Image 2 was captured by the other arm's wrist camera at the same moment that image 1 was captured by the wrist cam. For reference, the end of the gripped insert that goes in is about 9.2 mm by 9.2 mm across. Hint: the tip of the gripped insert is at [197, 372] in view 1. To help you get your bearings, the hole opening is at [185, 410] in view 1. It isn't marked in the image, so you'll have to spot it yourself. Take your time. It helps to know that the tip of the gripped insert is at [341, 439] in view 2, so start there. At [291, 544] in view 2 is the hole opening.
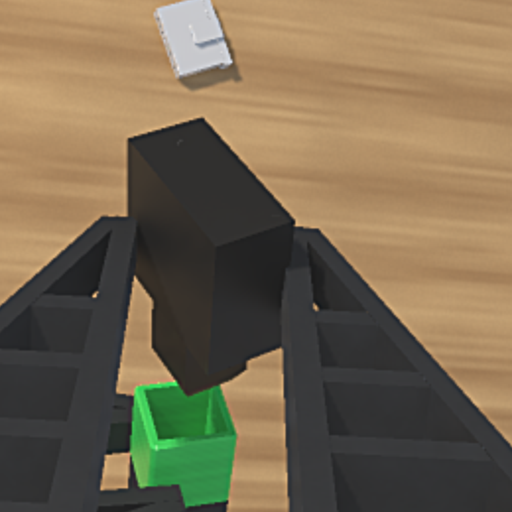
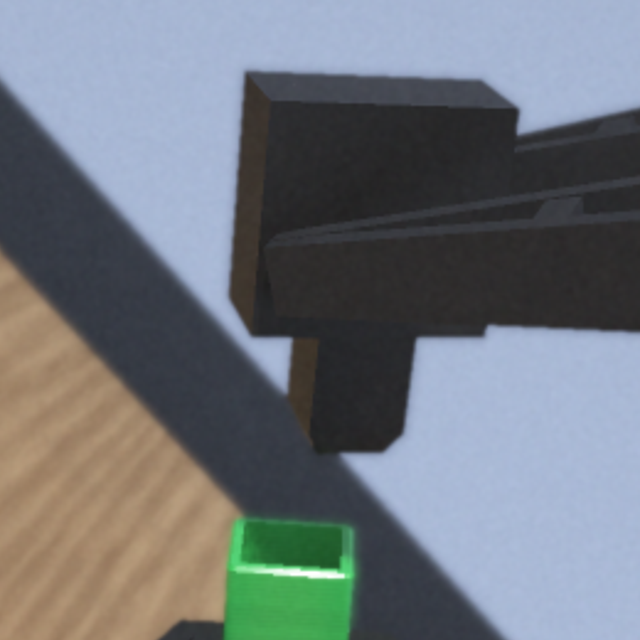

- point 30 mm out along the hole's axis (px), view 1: [202, 244]
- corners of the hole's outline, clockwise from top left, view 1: [143, 389], [211, 381], [228, 431], [158, 440]
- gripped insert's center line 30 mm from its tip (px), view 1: [207, 196]
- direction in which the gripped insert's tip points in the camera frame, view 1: [-0.07, 0.76, 0.64]
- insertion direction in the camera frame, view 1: [-0.10, 0.79, 0.61]
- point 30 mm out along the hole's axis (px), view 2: [312, 244]
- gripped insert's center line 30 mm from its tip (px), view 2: [377, 122]
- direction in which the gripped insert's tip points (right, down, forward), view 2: [-0.09, 0.86, 0.51]
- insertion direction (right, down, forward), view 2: [-0.06, 0.88, 0.47]
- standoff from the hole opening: 0.011 m
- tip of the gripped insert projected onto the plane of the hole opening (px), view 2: [332, 547]
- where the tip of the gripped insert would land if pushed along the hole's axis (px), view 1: [191, 431]

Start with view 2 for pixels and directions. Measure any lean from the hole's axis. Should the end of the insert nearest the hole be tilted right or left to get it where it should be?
right

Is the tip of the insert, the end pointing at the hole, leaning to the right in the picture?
No

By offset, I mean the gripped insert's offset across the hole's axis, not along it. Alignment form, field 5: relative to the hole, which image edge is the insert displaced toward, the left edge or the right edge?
Right edge

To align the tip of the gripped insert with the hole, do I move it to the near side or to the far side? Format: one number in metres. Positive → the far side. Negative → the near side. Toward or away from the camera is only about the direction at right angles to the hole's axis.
0.000

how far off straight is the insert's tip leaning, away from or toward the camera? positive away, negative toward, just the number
+3°

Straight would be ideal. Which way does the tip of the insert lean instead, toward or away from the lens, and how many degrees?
Away from the lens, 3°

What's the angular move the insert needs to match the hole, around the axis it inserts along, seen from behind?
15 degrees clockwise

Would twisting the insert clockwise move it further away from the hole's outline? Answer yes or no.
No

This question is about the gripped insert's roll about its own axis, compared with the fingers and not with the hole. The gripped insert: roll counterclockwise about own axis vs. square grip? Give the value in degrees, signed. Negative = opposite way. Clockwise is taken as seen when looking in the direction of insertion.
+31

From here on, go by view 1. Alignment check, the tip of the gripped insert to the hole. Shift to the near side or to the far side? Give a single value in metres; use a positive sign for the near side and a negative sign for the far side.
-0.004

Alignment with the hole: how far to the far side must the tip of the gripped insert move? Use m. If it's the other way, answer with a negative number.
+0.004
